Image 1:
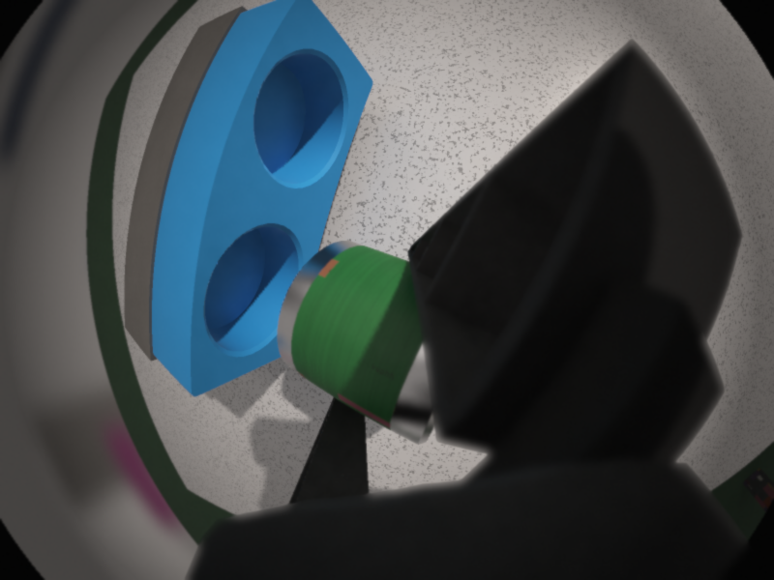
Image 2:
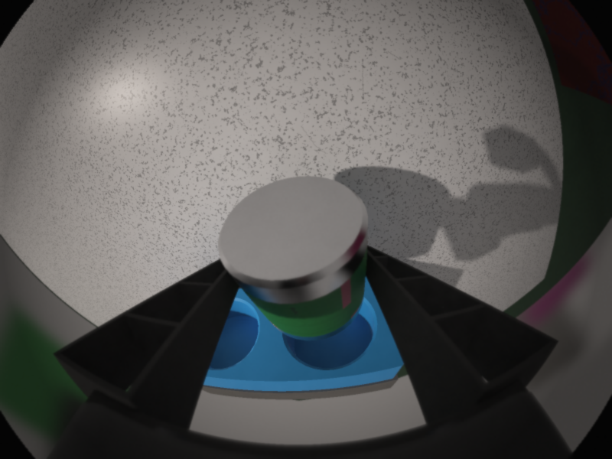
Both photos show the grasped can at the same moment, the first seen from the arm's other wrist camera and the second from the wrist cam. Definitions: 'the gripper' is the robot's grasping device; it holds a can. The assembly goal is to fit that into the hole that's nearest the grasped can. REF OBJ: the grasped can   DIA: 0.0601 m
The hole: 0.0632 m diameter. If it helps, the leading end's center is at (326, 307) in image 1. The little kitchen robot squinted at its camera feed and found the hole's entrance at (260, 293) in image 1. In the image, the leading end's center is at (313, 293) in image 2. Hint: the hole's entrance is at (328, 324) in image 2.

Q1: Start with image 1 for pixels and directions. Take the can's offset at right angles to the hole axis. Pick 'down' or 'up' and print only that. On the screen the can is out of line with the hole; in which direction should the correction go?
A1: down

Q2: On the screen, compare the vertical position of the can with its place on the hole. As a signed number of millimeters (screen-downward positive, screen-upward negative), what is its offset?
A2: -7.0 mm

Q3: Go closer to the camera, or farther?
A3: Closer.

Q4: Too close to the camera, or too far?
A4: Too far.

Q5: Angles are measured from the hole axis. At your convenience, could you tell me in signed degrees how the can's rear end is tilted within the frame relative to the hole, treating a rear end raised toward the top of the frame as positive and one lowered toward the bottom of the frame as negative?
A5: -3°

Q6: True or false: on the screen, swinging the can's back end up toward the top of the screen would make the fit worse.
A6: False

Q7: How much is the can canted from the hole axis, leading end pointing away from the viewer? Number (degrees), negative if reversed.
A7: 7

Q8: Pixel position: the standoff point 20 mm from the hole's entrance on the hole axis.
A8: (292, 309)

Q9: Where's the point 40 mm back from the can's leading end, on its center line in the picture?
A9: (409, 347)

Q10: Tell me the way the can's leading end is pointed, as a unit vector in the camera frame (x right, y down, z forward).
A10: [-0.85, -0.35, 0.39]

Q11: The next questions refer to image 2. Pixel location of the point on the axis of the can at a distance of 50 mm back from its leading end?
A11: (294, 237)

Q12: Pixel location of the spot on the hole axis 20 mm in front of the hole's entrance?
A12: (325, 310)

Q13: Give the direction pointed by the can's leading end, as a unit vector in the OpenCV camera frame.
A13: [0.20, 0.69, 0.69]

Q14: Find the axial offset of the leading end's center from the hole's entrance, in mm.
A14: 33.4 mm

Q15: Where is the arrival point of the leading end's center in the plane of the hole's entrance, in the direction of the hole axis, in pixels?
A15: (320, 319)

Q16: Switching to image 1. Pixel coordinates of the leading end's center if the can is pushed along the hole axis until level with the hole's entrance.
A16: (270, 281)
